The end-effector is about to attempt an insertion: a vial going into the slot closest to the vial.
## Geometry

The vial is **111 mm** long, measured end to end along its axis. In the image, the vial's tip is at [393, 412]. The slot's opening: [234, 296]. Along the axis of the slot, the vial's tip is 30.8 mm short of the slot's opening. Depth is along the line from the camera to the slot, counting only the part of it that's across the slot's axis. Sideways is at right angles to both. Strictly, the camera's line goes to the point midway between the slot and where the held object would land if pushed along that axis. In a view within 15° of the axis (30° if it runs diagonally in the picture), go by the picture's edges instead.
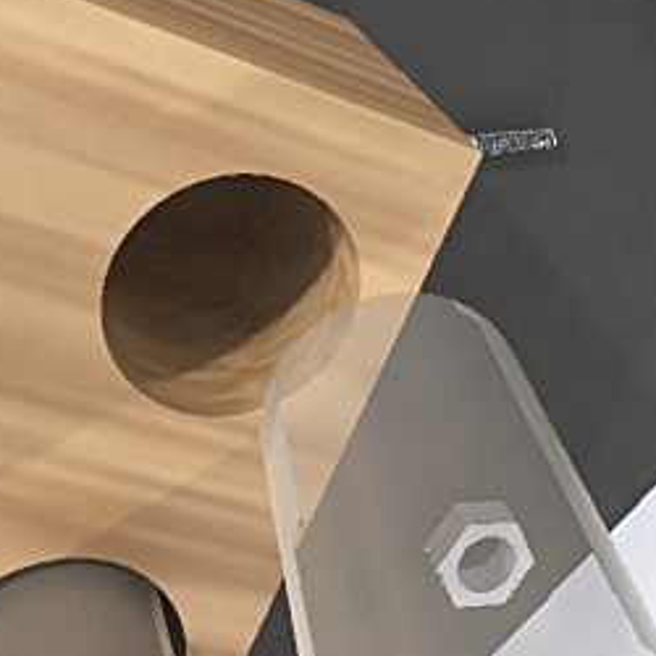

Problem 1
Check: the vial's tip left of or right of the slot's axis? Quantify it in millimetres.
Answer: 8 mm right
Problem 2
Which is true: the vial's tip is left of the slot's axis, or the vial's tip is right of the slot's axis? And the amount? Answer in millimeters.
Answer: 8 mm right
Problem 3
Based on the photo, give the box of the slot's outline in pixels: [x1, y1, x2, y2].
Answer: [100, 173, 360, 416]
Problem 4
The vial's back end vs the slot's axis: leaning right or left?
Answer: Left
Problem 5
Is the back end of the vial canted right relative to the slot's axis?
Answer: No
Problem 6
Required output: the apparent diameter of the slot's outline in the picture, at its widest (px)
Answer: 268
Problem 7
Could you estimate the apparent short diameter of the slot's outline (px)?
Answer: 233
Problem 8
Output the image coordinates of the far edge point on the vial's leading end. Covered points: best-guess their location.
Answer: [441, 504]
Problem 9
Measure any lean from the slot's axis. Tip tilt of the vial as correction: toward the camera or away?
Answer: As correction, the tip should be tilted 3° toward the camera.
